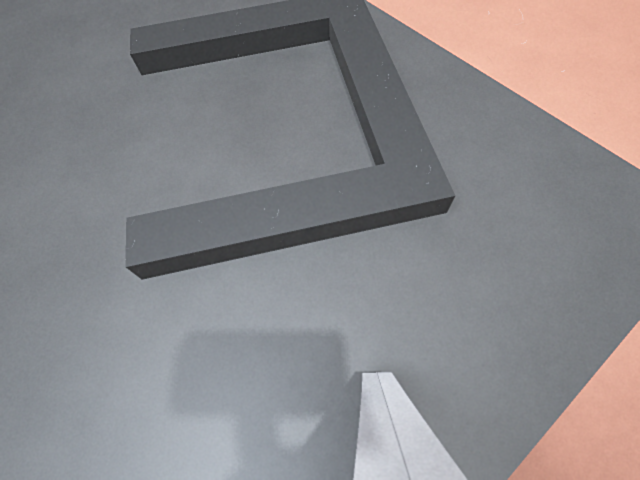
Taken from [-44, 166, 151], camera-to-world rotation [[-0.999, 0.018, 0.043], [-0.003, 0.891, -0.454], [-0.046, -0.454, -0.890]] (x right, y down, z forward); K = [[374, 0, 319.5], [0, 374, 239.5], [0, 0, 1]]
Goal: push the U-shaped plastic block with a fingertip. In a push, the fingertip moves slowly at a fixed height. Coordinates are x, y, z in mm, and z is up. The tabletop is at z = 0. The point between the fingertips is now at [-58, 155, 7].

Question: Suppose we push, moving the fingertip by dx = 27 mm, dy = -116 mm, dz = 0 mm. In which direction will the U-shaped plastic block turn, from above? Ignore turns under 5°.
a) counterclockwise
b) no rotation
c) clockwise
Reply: b
